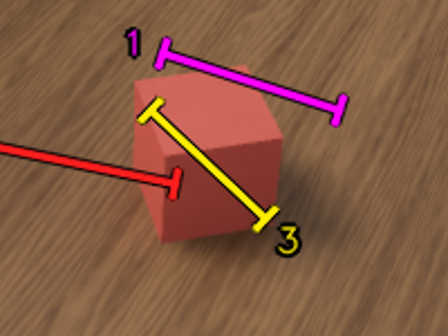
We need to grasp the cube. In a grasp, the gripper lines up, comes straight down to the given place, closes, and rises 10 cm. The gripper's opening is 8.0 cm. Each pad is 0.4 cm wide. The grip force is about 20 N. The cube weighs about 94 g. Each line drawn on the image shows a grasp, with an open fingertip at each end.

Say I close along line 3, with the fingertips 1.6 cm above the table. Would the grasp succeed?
Yes.
